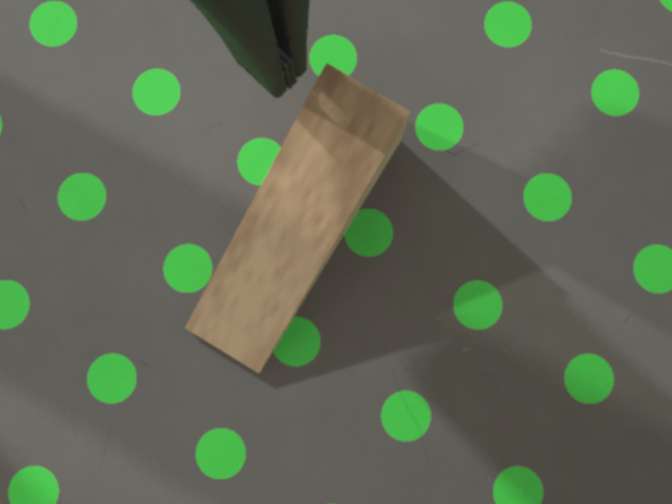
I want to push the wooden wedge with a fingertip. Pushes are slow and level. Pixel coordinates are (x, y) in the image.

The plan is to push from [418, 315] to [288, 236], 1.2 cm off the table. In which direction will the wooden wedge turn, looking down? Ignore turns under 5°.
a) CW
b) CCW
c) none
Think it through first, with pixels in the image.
In the image, it goes mostly left.
The center of mass is at [312, 195].
The push's line passes below the center of mass.
Pushing left, below the center of mass, turns it clockwise.
Answer: a
